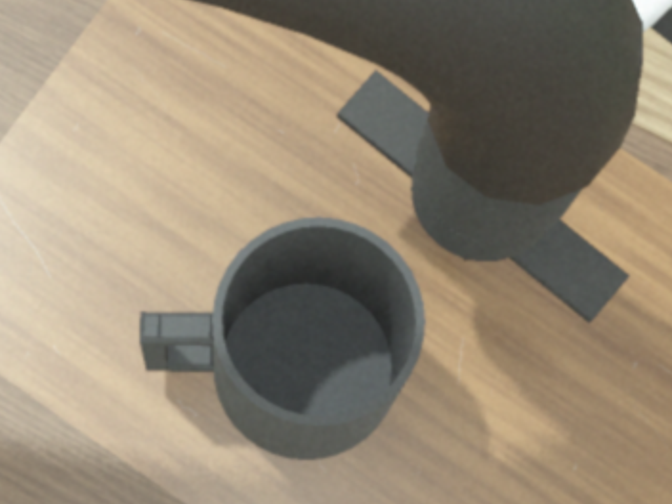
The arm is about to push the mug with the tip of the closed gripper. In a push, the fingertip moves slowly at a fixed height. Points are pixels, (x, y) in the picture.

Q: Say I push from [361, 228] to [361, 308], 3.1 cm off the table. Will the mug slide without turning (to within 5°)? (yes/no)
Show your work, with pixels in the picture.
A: In the picture, it goes mostly down.
The center of mass is at [295, 349]. Projected to the push's height, it's at [294, 353].
The push's line passes right of the center of mass.
Pushing down, right of the center of mass, turns it clockwise.
Answer: no
